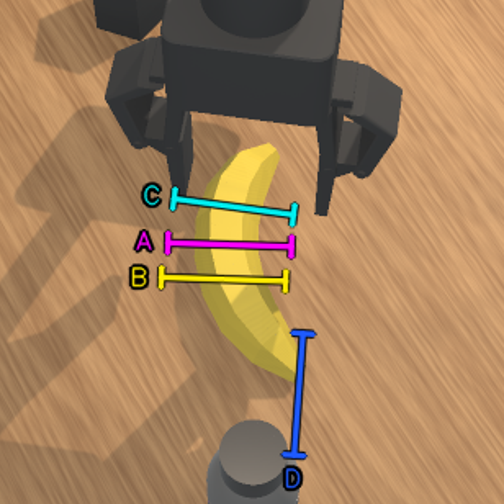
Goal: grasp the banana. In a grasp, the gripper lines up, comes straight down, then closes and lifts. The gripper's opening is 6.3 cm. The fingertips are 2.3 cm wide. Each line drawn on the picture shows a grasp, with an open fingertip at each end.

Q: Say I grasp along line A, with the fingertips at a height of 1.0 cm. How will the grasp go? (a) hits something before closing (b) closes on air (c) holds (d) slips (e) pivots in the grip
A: c
